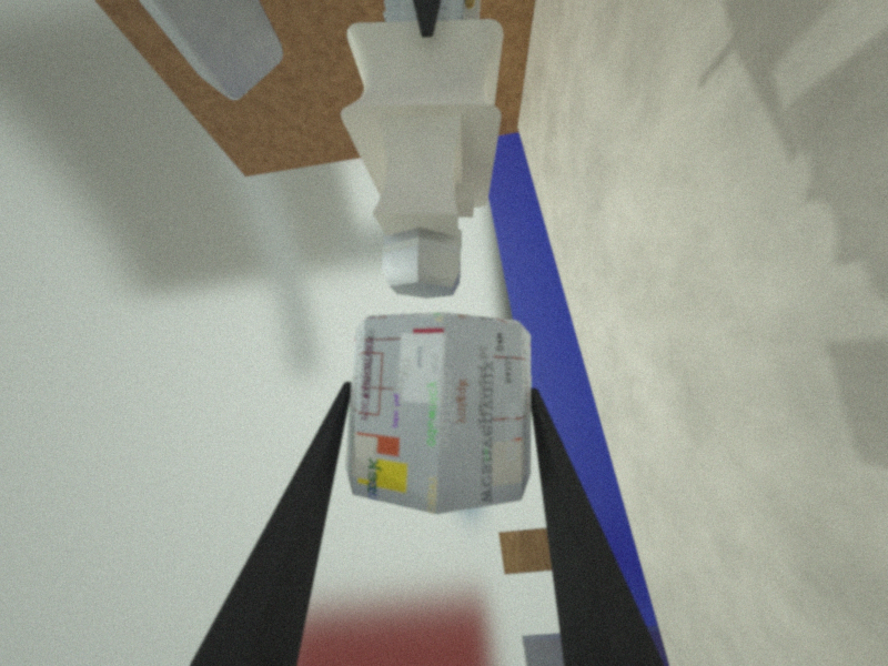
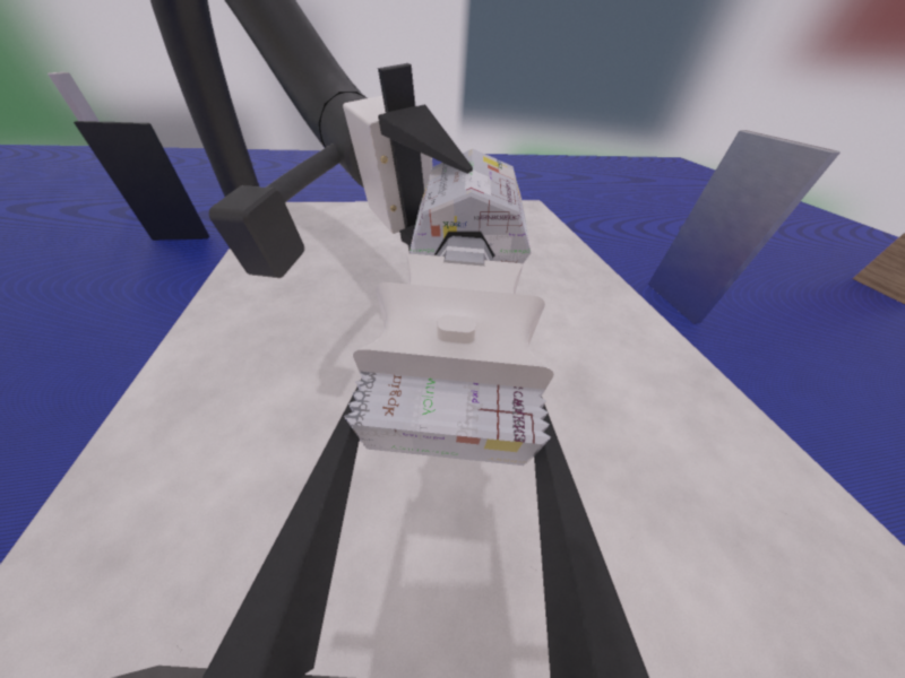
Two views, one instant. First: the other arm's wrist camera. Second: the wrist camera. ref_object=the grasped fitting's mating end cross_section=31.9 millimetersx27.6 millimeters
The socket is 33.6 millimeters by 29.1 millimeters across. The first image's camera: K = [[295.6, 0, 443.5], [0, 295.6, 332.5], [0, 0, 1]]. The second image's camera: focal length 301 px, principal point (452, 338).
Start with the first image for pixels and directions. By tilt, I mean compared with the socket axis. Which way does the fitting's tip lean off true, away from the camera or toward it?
Away
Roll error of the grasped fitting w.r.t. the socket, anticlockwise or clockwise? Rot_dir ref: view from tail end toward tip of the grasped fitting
clockwise
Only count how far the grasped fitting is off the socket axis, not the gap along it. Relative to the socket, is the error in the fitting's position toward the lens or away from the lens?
Away from the lens
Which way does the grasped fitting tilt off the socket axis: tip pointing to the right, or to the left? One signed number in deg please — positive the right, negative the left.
0
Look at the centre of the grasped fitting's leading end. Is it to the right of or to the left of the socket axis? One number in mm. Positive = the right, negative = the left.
-8.8
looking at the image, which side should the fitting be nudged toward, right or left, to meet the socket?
right
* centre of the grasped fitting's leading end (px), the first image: (422, 291)
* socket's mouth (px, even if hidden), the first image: (445, 327)
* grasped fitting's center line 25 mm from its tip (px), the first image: (425, 227)
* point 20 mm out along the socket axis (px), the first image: (446, 275)
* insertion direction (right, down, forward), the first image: [-0.03, 0.99, -0.13]
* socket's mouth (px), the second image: (464, 255)
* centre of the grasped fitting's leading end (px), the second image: (465, 257)
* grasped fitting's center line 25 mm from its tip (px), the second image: (461, 292)
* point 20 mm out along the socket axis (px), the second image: (463, 279)
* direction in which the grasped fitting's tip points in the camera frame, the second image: [0.09, -0.79, 0.60]
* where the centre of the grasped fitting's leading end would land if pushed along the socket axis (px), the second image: (466, 241)
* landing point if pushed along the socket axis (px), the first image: (421, 327)
